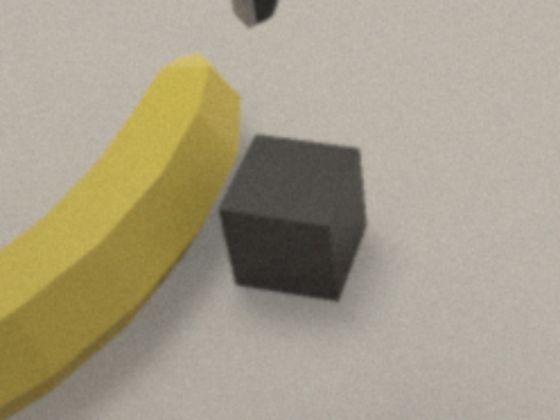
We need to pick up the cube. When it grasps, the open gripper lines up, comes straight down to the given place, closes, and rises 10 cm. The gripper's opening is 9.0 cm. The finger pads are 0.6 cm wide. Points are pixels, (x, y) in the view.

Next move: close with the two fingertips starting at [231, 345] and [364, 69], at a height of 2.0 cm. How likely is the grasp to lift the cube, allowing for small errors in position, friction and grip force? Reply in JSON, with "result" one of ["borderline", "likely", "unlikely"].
{"result": "likely"}
